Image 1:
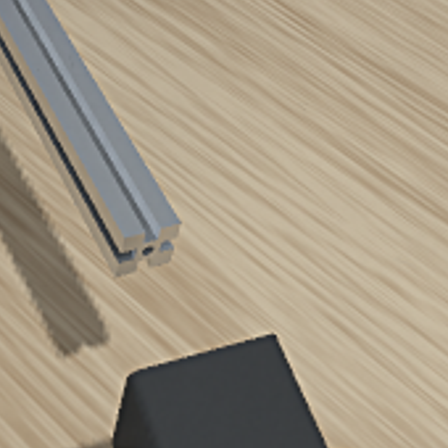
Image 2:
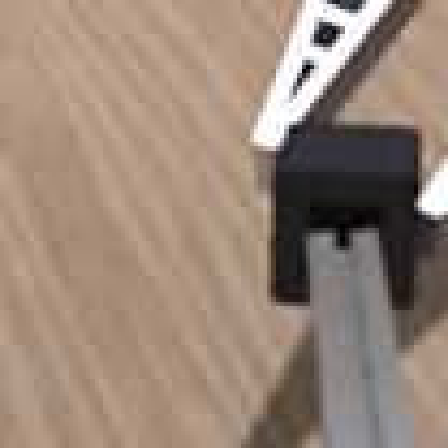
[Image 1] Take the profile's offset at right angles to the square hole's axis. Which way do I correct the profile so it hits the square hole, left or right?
left

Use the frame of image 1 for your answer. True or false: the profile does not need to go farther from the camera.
False

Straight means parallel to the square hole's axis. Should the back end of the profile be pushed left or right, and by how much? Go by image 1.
Right, 7°
